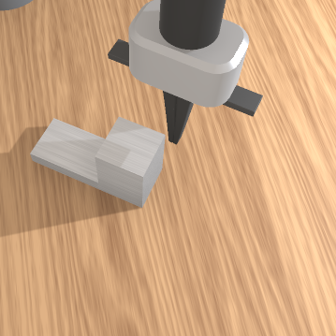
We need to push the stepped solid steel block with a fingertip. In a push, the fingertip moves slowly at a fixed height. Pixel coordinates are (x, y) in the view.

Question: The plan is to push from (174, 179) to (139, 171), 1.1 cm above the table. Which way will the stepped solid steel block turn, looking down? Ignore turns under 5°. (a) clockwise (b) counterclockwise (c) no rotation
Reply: c
